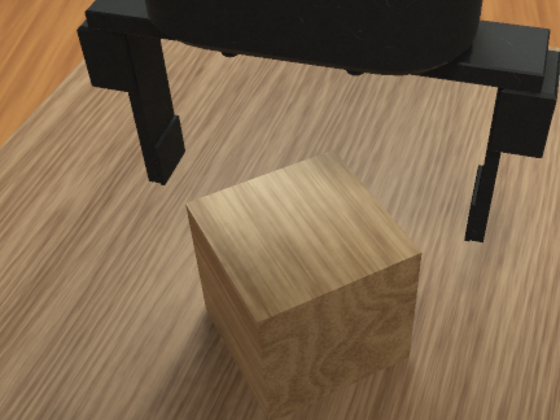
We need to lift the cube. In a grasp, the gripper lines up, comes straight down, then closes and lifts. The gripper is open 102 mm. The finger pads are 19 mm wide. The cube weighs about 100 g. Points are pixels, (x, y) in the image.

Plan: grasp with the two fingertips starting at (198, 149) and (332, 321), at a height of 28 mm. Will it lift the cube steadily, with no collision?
No
